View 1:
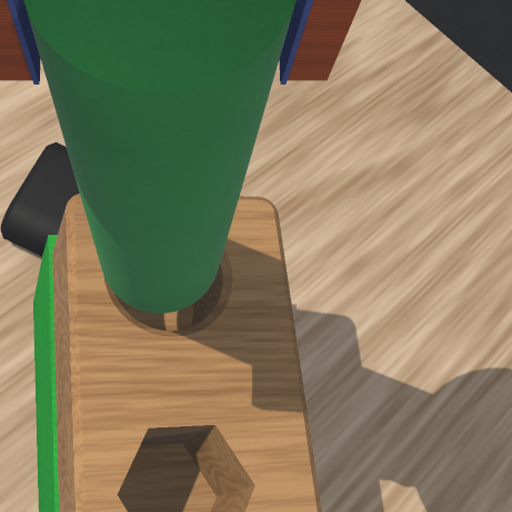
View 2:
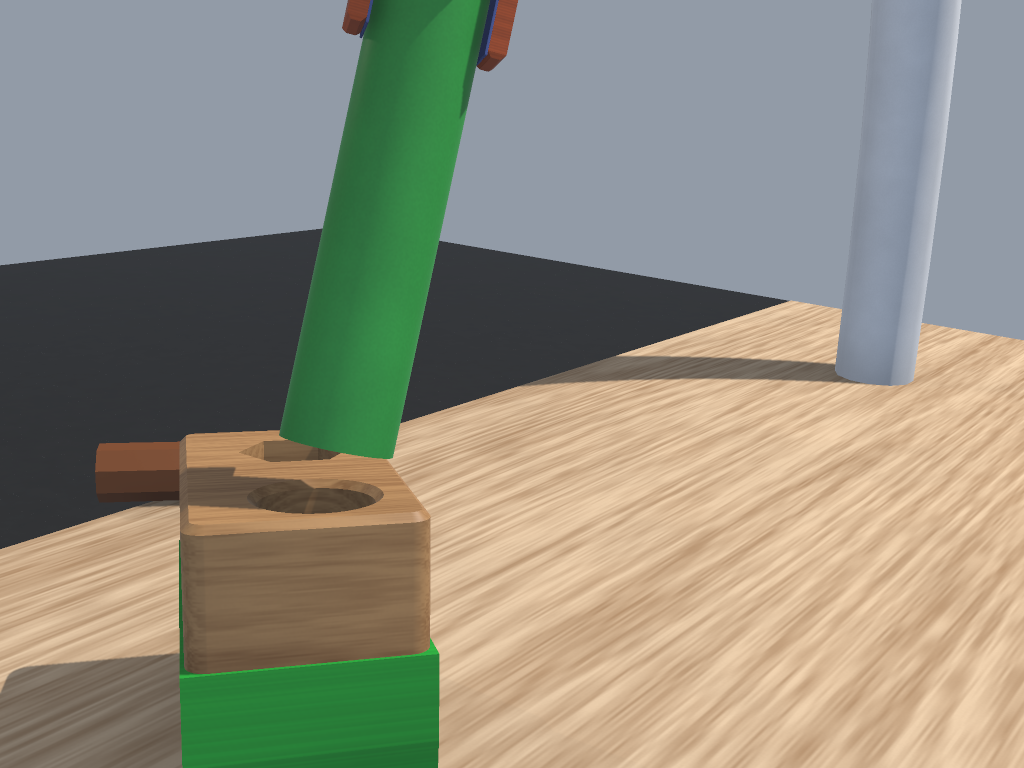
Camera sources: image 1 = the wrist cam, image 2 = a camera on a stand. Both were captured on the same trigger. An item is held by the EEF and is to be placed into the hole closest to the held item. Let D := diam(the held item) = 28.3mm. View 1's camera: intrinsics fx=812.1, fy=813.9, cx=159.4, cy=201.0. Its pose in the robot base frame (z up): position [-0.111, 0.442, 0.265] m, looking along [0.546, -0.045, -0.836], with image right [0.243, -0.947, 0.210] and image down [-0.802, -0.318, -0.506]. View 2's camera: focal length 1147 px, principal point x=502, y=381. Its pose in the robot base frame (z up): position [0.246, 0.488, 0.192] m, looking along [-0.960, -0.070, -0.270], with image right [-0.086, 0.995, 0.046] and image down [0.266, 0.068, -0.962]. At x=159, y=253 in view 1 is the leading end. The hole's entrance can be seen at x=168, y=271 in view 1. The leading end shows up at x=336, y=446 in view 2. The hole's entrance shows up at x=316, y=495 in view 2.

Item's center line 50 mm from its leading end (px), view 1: x=159, y=182
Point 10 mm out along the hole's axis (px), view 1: x=178, y=257
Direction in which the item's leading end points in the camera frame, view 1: [0.00, 0.31, 0.95]
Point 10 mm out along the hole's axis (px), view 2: x=315, y=455
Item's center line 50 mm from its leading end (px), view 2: x=378, y=246
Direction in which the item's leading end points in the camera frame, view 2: [-0.21, 0.98, 0.01]
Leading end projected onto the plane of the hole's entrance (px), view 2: x=336, y=494
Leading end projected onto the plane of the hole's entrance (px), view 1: x=149, y=270
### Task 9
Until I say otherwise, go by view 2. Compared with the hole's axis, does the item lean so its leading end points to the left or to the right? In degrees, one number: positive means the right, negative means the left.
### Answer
-12
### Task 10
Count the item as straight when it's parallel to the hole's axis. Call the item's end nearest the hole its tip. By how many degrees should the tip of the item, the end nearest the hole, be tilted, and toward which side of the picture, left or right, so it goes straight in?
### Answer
12° to the right
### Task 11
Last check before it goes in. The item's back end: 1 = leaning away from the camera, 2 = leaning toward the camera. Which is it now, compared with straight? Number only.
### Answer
1
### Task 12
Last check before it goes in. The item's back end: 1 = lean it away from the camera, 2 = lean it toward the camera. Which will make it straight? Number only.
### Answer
2
